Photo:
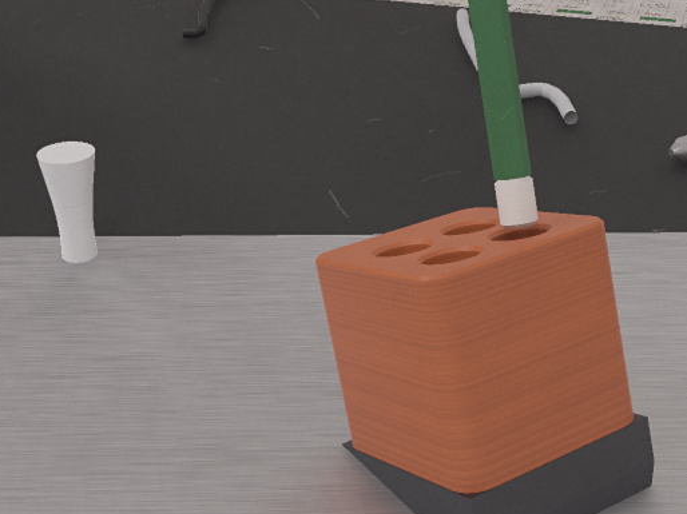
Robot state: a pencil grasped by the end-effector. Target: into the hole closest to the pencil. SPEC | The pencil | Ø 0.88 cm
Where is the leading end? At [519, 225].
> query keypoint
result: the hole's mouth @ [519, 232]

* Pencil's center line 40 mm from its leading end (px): [495, 54]
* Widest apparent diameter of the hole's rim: 58 px
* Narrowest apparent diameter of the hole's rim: 12 px
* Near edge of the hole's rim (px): [520, 238]
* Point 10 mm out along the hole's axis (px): [511, 190]
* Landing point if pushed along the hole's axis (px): [520, 230]

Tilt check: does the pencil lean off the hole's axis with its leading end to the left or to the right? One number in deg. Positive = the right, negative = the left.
-1

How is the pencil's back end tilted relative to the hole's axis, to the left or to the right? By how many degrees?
Right, 1°

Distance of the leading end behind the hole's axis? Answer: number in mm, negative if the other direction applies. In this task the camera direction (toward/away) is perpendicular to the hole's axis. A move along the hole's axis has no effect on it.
+1.5

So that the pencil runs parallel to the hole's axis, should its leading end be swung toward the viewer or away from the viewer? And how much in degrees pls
Away, 2°
